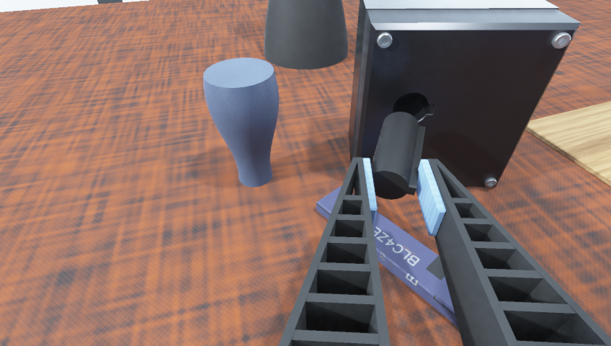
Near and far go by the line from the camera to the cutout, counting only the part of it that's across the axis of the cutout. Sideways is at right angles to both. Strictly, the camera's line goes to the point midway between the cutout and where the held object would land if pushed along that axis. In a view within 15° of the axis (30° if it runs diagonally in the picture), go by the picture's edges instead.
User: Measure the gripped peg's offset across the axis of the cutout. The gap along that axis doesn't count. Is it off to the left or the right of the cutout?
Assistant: left

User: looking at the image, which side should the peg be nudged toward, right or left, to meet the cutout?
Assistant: right

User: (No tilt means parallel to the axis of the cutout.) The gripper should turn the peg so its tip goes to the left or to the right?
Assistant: So the tip goes to the left.

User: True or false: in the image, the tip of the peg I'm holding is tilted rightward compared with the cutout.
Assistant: True

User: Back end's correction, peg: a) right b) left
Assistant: a
